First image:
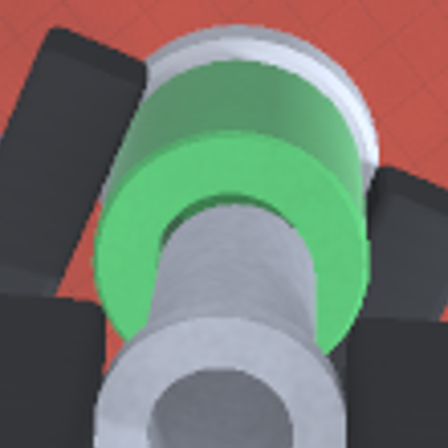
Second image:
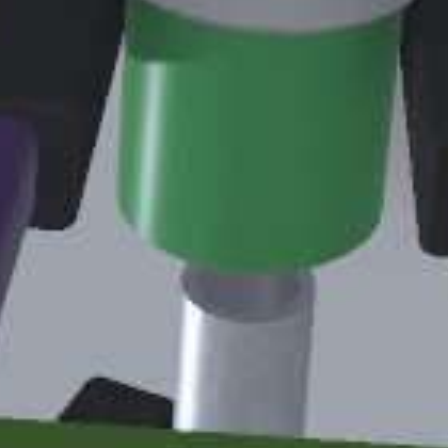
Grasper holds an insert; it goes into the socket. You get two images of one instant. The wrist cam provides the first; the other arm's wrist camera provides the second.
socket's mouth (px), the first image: [230, 264]
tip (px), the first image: [236, 278]
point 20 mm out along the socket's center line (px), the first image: [220, 387]
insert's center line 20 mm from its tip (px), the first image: [222, 413]
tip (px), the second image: [248, 281]
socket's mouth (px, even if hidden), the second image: [249, 199]
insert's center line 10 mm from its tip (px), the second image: [241, 393]
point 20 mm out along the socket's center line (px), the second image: [232, 429]
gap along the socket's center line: 9 mm
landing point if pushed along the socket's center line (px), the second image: [256, 181]
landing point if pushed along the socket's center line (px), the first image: [239, 232]
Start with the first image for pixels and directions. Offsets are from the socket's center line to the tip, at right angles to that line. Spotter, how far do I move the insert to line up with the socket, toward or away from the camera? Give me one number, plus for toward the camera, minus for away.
-2 mm
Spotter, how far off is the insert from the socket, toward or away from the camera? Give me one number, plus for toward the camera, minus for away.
+2 mm
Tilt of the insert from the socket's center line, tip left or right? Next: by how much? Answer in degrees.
right, 1°
